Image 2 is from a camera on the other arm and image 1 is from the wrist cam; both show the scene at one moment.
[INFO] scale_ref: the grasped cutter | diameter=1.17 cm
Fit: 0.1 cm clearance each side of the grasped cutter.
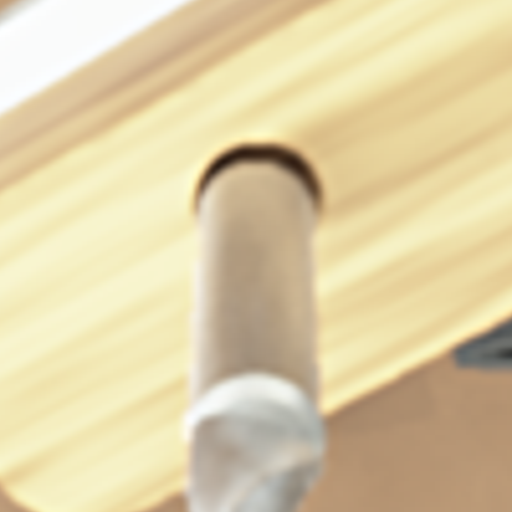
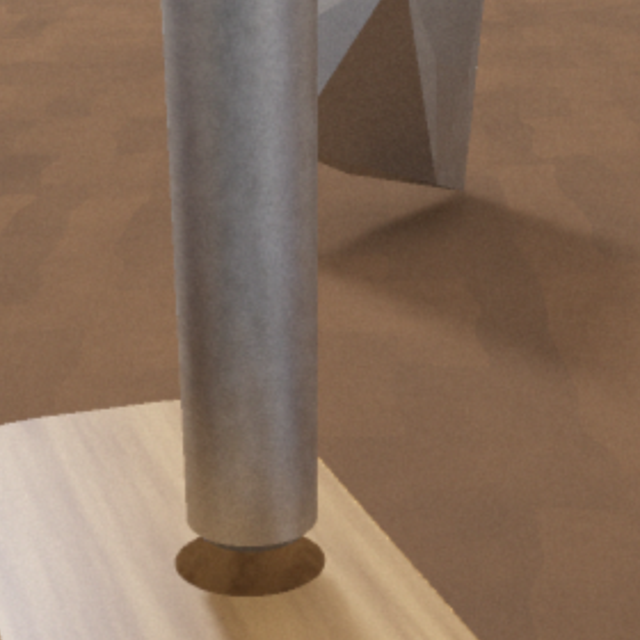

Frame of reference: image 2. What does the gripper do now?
It's lined up and straight, so slide it straight in.
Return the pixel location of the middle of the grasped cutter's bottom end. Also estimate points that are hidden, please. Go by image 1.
(255,214)
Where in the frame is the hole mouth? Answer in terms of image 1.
(258,204)
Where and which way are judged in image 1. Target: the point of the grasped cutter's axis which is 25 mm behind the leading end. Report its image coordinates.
(255,319)
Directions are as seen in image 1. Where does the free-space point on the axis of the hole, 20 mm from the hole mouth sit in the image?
(258,284)
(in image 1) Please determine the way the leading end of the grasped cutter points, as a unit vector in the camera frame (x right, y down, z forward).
[0.00, -0.59, 0.80]
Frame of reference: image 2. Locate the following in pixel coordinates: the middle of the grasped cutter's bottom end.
(252,528)
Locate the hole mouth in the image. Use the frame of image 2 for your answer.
(249,560)
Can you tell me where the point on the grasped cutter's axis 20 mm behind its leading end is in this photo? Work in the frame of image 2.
(247,312)
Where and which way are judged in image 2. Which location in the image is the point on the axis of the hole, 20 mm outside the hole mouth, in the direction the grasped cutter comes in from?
(245,348)
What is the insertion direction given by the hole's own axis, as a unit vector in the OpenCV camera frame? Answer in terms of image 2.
[0.03, 0.87, 0.48]
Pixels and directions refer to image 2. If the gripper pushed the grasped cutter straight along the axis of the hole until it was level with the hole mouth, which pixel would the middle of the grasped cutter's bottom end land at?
(253,559)
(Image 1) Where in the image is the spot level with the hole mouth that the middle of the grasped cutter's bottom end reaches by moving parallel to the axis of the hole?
(255,202)
